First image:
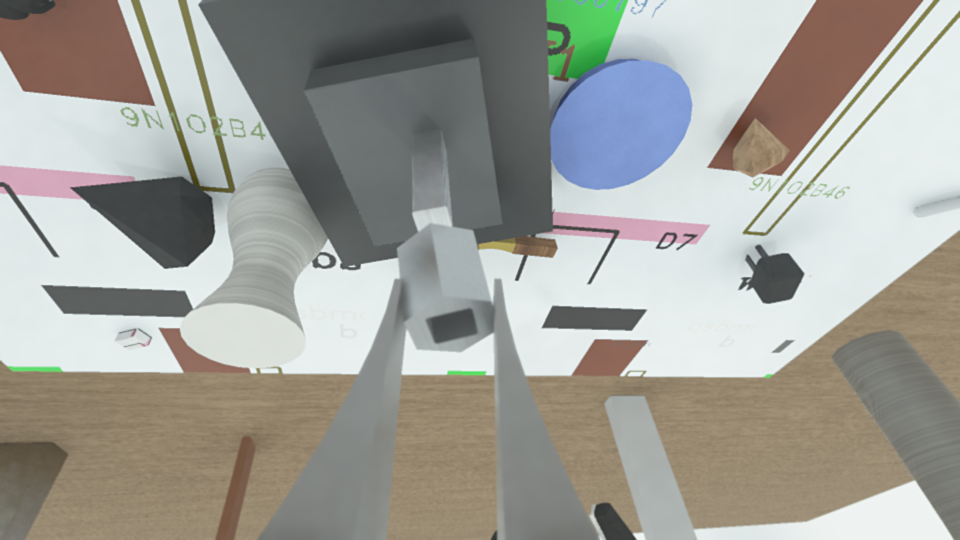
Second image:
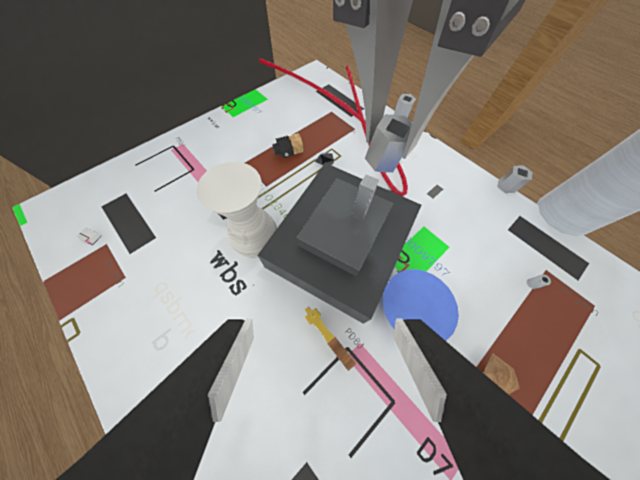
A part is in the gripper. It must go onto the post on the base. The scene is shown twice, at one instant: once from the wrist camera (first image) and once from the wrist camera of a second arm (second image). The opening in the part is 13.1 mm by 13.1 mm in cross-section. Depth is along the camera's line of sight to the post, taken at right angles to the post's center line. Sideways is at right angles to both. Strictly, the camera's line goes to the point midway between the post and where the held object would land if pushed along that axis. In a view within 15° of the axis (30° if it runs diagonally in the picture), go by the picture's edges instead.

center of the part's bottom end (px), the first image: (439, 253)
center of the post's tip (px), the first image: (433, 222)
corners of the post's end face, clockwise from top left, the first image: (411, 212), (446, 206), (453, 231), (420, 237)
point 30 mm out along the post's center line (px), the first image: (435, 284)
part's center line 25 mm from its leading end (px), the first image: (450, 314)
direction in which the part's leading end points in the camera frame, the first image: [-0.18, -0.72, 0.67]
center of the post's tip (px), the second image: (369, 182)
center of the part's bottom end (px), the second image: (382, 159)
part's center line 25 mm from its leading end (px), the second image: (395, 133)
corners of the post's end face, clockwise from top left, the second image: (365, 174), (379, 179), (373, 190), (359, 184)
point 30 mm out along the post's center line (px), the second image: (378, 154)
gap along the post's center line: 22 mm
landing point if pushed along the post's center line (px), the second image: (375, 179)
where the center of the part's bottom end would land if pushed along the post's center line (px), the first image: (437, 209)
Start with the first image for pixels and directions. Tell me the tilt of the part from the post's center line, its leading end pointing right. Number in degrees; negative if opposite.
-5.2
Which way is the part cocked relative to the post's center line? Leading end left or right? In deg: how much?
left, 5.2°
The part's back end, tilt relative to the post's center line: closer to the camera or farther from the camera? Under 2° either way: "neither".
neither
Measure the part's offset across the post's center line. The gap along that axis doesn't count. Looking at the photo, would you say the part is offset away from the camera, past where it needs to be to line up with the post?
No
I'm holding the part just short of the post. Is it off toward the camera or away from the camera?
It's off toward the camera.
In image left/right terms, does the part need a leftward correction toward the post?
Yes
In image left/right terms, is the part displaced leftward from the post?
No
